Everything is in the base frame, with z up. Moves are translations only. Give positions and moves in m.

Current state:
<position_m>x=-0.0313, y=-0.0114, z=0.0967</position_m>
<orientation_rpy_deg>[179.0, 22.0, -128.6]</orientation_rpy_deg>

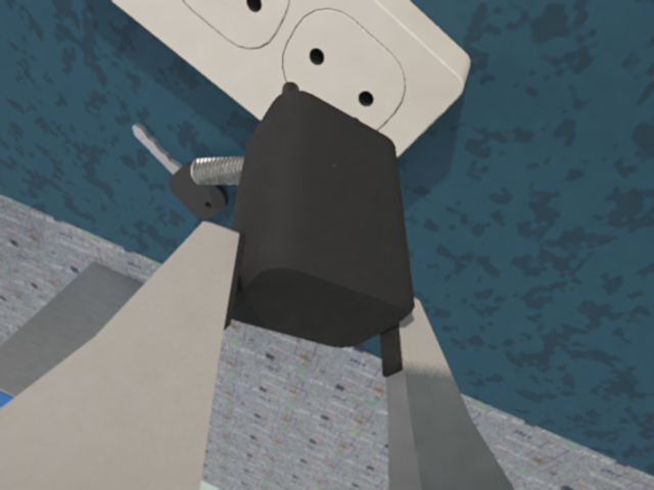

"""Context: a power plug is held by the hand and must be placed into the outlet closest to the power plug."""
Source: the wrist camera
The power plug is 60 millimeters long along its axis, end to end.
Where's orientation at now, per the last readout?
[179.0, 22.0, -128.6]

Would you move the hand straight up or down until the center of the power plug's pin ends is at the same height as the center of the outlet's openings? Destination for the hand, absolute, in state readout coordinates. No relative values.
x=-0.0313, y=-0.0114, z=0.0747

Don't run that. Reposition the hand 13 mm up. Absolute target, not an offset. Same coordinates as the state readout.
x=-0.0313, y=-0.0114, z=0.1097
